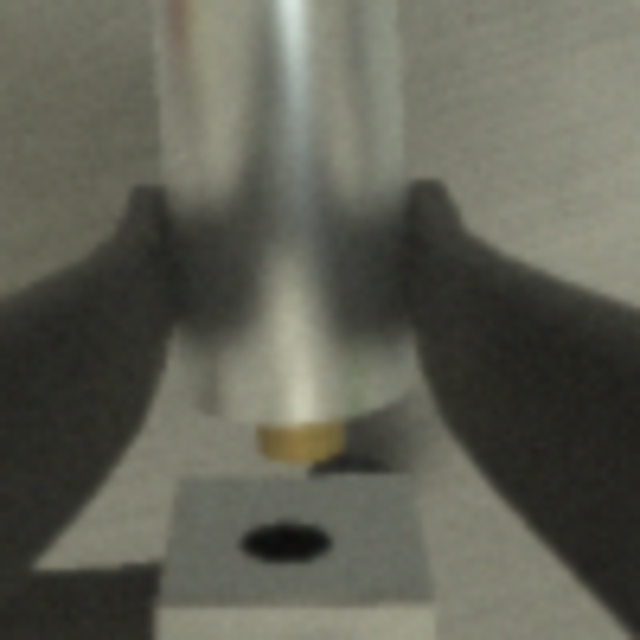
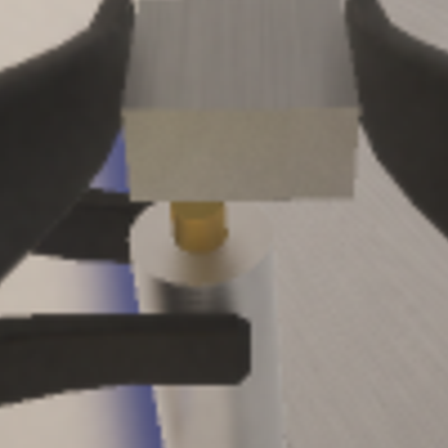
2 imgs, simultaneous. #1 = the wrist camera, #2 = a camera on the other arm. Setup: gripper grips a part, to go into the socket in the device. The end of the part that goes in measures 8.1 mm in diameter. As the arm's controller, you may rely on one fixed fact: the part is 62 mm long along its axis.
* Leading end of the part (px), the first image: (301, 448)
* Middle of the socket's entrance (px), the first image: (286, 542)
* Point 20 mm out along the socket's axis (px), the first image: (283, 358)
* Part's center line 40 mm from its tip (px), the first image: (275, 27)
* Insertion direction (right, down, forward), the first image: [0.02, 0.99, 0.11]
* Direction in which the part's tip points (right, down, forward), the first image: [0.06, 1.00, 0.06]
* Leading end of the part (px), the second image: (197, 203)
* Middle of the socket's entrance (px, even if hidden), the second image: (222, 146)
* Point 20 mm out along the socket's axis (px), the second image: (224, 247)
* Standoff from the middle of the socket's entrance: 12.2 mm
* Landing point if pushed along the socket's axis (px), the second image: (194, 139)
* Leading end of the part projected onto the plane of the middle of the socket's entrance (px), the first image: (302, 560)
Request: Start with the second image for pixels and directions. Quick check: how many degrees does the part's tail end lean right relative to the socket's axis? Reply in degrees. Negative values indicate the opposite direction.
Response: +2.8
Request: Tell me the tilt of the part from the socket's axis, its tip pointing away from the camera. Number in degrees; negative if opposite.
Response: +2.5
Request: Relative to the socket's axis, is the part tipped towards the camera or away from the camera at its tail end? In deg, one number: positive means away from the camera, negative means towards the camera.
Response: -2.5
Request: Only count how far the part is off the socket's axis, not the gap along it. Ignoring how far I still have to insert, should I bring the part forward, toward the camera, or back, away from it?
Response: I should bring it forward.
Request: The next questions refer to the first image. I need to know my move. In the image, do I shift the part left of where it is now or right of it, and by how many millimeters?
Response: Left of it, 1.6 mm
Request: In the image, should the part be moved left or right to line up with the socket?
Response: Left
